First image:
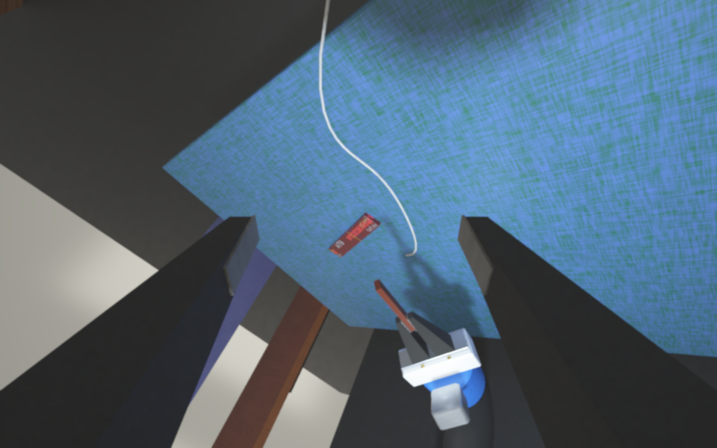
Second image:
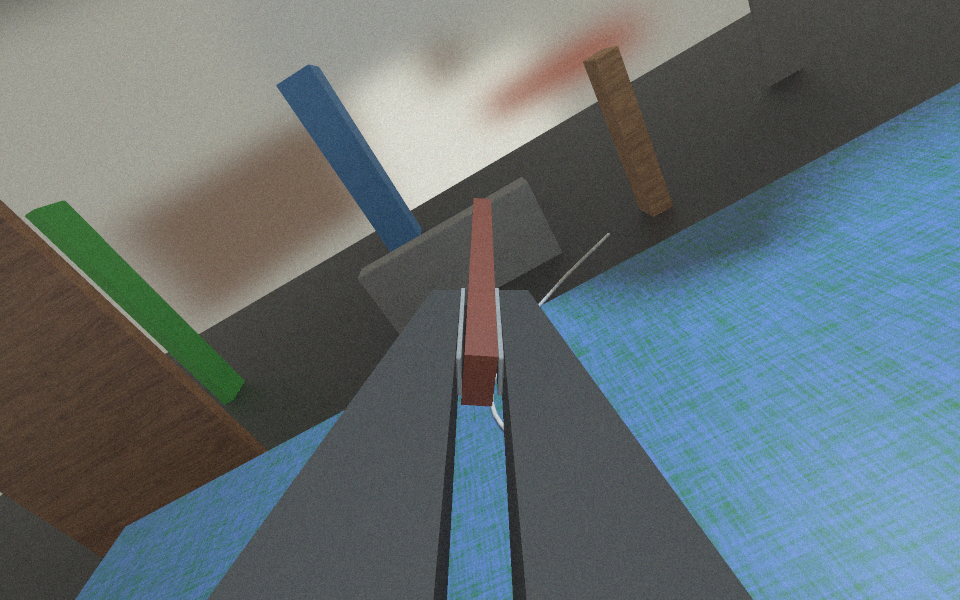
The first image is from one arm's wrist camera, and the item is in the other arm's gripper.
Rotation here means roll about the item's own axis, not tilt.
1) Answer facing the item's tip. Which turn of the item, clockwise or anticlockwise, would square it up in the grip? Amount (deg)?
clockwise, 4°

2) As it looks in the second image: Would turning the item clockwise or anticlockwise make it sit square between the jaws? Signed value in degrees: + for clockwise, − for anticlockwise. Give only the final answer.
-4
